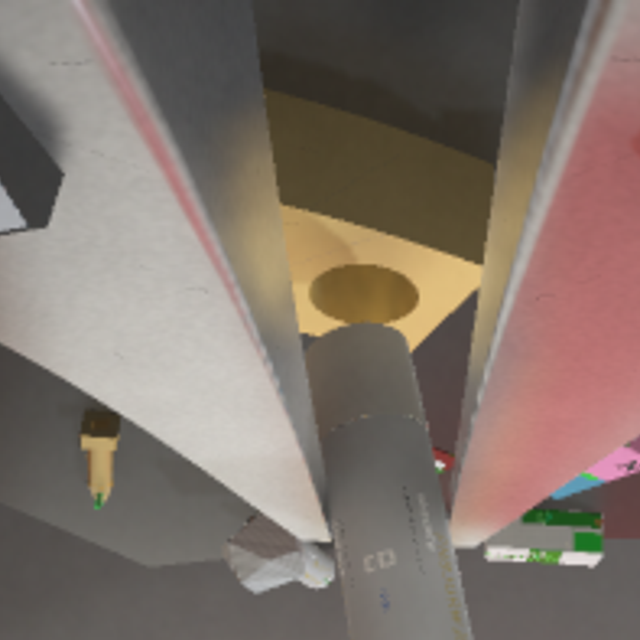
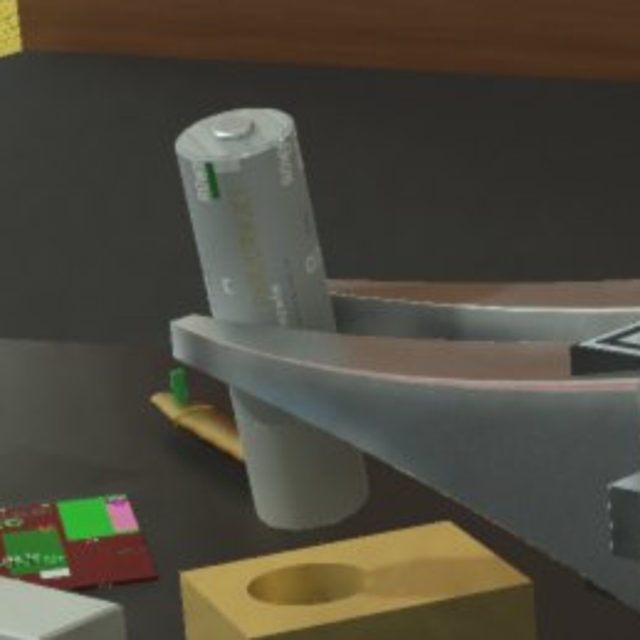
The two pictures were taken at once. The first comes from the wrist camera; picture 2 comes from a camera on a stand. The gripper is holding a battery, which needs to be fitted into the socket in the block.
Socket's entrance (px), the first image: [363, 296]
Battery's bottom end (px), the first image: [356, 352]
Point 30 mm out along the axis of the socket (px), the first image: [352, 436]
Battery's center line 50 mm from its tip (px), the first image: [407, 615]
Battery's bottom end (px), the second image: [313, 501]
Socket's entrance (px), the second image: [309, 583]
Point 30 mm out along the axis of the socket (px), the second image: [293, 405]
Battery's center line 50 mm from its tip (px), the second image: [253, 221]
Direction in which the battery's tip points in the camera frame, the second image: [0.17, 0.88, 0.45]
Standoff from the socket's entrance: 14.3 mm
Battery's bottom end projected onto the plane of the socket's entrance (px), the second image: [320, 585]
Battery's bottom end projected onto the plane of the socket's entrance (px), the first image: [361, 289]
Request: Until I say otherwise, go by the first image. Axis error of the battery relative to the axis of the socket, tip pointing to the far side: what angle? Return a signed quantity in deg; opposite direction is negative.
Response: 5
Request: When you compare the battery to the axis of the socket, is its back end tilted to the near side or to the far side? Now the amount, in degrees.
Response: Near side, 5°
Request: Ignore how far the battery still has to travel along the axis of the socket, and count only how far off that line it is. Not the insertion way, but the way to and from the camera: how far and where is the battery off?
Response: 2.2 mm too close to the camera
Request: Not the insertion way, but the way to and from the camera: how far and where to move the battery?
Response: 2.2 mm farther from the camera
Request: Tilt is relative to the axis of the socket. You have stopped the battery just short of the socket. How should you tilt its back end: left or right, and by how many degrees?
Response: Left, 12°
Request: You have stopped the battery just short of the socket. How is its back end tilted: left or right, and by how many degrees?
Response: Right, 12°
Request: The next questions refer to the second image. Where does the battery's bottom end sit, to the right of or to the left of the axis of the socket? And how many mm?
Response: Right, 1.7 mm
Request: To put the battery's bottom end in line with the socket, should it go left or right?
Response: Left
